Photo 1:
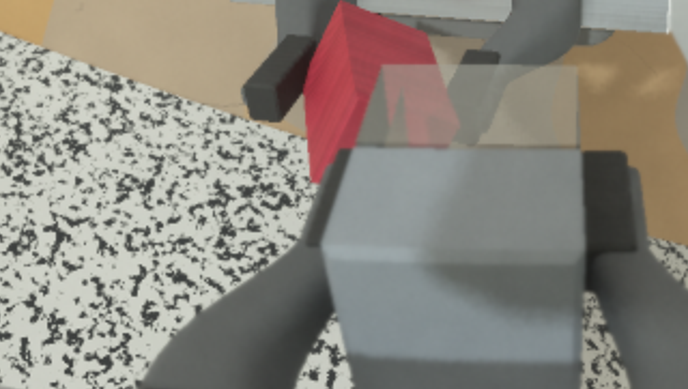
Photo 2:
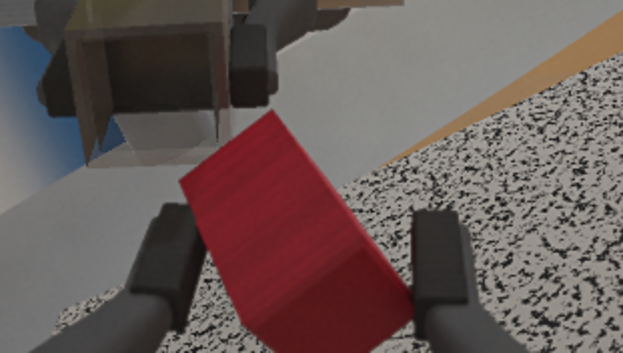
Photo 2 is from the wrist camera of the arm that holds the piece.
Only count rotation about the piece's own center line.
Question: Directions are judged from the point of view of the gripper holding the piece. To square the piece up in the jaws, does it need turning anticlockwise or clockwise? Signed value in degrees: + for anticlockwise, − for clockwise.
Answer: -30

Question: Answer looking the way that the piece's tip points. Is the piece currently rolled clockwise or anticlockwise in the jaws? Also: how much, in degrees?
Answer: Anticlockwise, 30°

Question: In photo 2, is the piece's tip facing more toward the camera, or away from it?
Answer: Away

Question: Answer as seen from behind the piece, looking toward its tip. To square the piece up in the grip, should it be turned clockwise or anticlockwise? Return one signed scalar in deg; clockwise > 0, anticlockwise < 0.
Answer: +30
